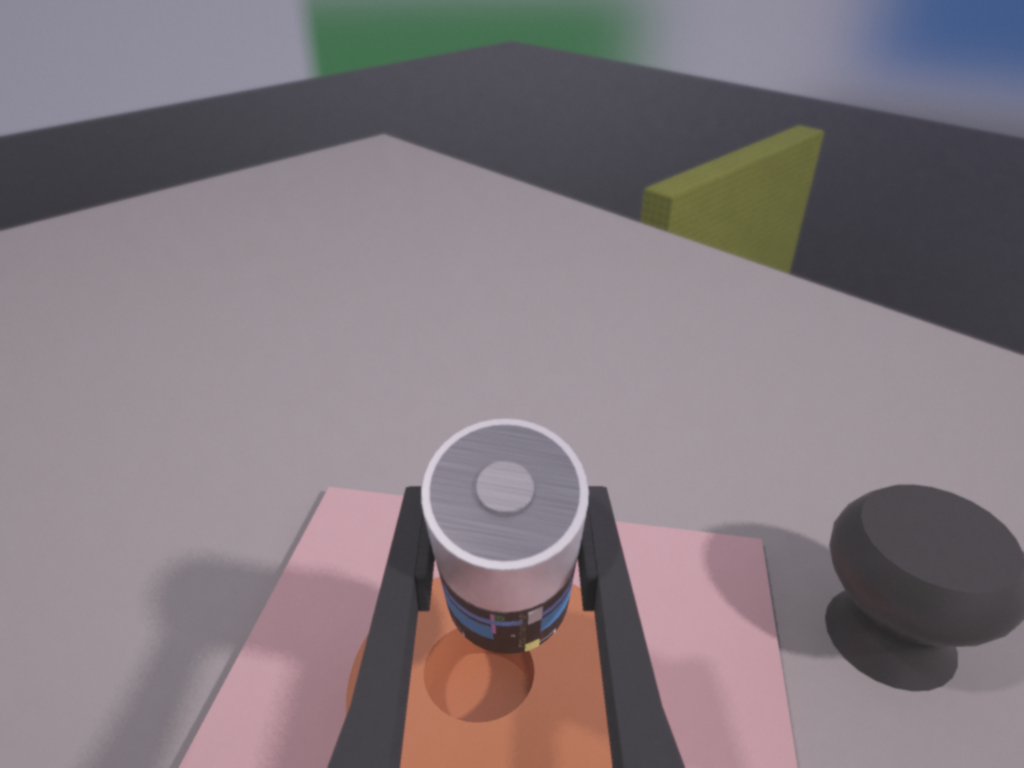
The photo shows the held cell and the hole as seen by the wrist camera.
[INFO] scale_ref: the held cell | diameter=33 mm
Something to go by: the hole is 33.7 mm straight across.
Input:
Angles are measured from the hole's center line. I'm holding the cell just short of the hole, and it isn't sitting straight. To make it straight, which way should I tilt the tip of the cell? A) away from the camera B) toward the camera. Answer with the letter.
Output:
B

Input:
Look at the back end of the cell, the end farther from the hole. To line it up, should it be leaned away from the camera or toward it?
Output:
Away

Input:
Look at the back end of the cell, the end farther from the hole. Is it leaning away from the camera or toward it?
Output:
Toward it

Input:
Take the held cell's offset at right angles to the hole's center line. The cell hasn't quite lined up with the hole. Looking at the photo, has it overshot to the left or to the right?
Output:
It has overshot to the right.

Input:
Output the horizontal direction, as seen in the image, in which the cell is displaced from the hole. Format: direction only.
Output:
right

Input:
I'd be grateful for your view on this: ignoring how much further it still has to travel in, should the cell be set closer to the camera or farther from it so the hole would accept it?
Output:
farther
